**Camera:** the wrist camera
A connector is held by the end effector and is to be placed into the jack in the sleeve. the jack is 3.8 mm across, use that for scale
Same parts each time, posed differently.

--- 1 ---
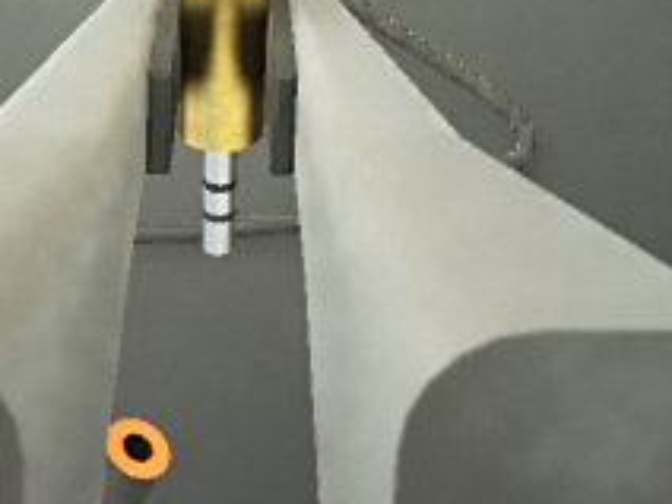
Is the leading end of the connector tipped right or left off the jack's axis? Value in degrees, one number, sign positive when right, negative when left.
21
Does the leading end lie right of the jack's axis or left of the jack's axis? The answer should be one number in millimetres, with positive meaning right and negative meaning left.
-1

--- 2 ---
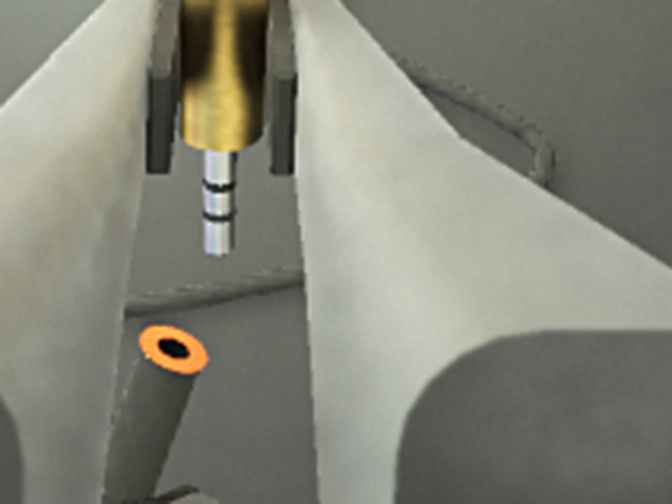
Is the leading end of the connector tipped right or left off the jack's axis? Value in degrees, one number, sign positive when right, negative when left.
17
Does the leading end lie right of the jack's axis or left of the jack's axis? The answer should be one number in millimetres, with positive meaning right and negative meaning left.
1

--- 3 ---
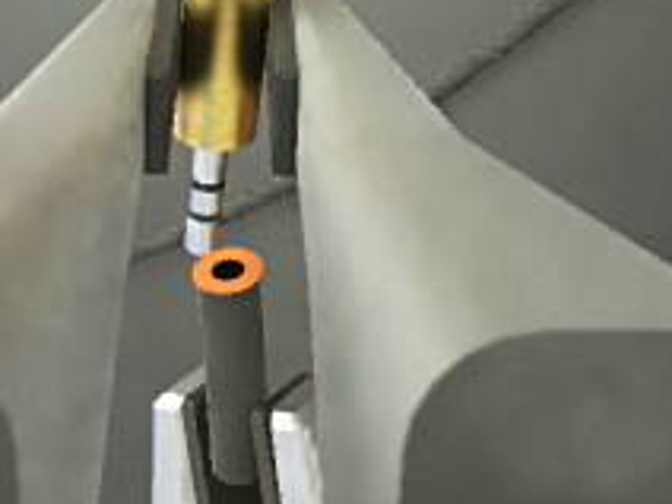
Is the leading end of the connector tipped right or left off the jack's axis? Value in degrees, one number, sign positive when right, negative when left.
-10
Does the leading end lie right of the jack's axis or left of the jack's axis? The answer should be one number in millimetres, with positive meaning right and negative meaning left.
-3

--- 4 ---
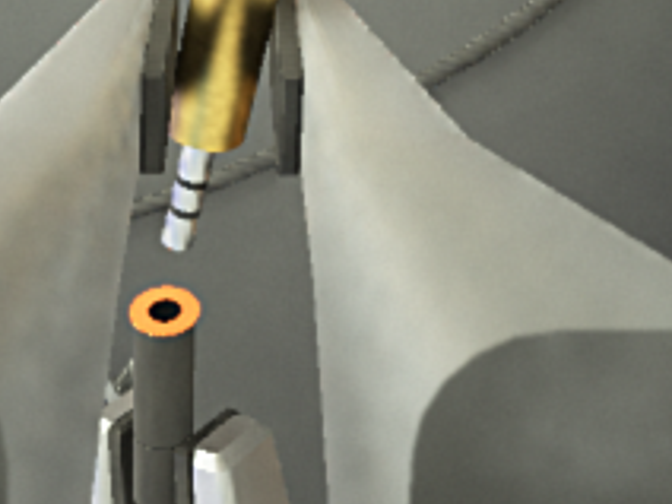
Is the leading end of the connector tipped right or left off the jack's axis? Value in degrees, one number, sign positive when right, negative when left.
-11
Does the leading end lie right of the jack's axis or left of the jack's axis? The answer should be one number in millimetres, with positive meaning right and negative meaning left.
1

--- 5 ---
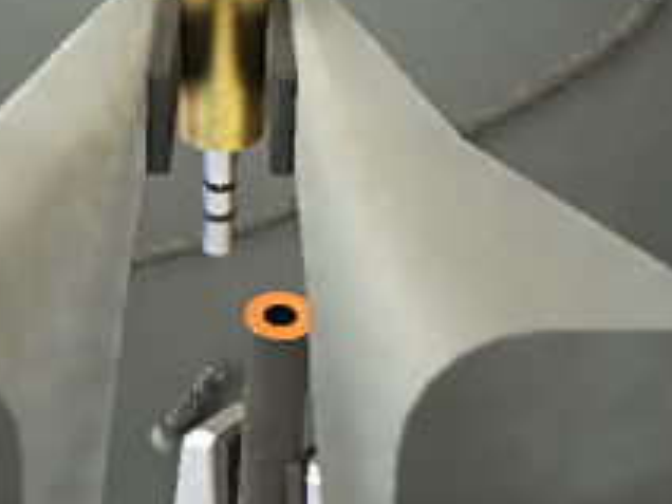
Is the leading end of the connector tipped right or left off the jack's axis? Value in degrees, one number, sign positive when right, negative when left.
1
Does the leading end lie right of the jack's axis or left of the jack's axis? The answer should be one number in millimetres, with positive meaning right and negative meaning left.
-7
